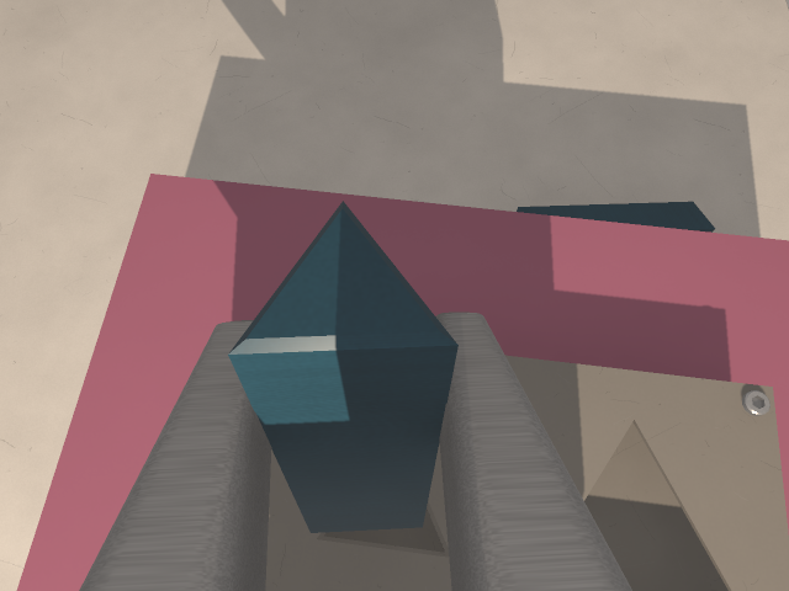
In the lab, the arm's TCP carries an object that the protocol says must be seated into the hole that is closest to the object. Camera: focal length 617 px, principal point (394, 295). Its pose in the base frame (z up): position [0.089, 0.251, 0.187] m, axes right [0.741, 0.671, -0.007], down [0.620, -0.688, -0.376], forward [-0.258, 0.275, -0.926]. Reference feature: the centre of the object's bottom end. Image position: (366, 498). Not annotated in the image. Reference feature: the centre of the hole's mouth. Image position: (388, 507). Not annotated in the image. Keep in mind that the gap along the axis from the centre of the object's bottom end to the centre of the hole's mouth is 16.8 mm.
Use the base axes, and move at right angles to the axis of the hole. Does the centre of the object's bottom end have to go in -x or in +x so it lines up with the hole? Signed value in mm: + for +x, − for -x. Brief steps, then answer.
Move right ≈ 5.0 mm, along [0.74, 0.67, 0.00]
Move down in the image ≈ 0.9 mm, along [0.67, -0.74, 0.00]
x: 5.0 × 0.74 + 0.9 × 0.67 = 4.3 mm
So: +4.3
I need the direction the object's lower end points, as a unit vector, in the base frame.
[0.12, -0.15, -0.98]
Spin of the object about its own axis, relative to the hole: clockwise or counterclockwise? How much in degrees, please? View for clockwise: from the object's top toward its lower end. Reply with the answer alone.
10° counterclockwise
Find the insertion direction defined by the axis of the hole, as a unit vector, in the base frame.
[0.00, 0.00, -1.00]
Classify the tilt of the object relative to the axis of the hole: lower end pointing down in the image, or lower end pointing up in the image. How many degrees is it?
11° down
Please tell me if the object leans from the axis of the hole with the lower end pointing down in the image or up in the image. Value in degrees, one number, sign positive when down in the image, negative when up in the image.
+11
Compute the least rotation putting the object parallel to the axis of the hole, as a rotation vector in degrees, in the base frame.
[9, 7, 0]
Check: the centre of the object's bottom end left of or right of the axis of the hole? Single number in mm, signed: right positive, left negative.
-5.0
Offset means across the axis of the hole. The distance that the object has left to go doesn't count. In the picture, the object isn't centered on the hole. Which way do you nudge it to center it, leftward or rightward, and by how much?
Rightward, 5.0 mm
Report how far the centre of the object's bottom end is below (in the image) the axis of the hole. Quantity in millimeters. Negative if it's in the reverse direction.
-0.9
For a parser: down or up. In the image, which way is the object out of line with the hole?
up
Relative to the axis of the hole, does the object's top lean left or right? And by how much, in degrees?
1° right
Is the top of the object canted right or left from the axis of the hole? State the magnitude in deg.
1° right
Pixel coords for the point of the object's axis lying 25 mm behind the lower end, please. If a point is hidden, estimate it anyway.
(362, 464)
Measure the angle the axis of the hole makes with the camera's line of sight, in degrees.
3
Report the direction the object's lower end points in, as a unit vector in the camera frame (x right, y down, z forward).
[-0.01, 0.55, 0.84]
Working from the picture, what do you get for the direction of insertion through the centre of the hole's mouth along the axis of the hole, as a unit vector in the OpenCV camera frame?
[0.01, 0.38, 0.93]
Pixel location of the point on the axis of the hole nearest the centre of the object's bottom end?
(387, 502)
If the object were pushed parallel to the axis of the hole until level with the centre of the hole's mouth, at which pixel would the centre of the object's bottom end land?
(369, 503)
